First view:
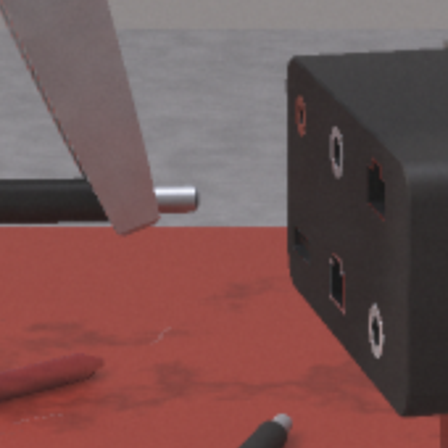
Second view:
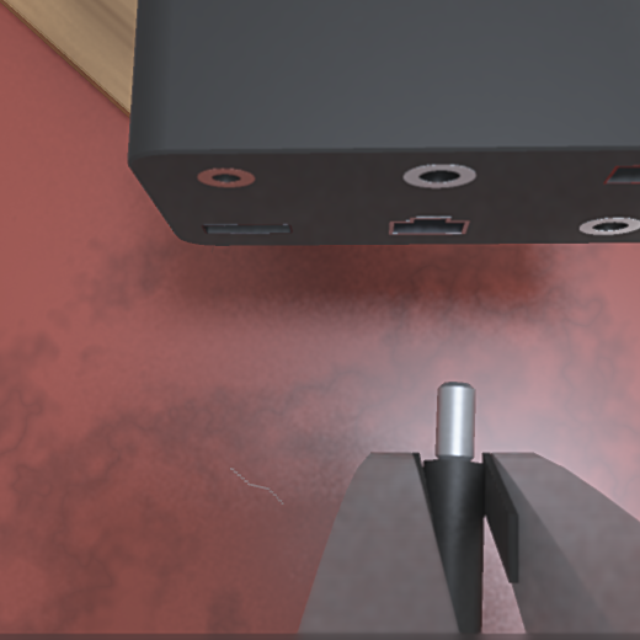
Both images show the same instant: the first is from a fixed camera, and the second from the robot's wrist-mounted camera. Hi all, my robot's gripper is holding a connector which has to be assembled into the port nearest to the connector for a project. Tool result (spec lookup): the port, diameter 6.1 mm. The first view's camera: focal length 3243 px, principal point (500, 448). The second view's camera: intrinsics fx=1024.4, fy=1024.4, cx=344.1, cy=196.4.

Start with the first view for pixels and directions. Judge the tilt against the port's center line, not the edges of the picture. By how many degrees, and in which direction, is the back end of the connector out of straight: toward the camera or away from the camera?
3°, away from the camera

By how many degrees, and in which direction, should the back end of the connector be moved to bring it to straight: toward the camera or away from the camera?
3°, toward the camera
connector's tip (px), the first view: (197, 198)
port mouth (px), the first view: (336, 152)
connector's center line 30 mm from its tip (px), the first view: (45, 201)
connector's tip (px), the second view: (456, 383)
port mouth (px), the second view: (439, 176)
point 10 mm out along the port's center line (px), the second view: (441, 242)
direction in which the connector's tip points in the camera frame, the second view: [0.07, -0.94, 0.32]
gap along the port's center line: 2.91 cm
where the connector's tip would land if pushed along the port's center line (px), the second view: (450, 190)
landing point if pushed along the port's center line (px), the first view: (339, 189)

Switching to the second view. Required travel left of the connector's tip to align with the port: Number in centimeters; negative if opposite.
0.15

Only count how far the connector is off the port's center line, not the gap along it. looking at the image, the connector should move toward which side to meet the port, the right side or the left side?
the left side
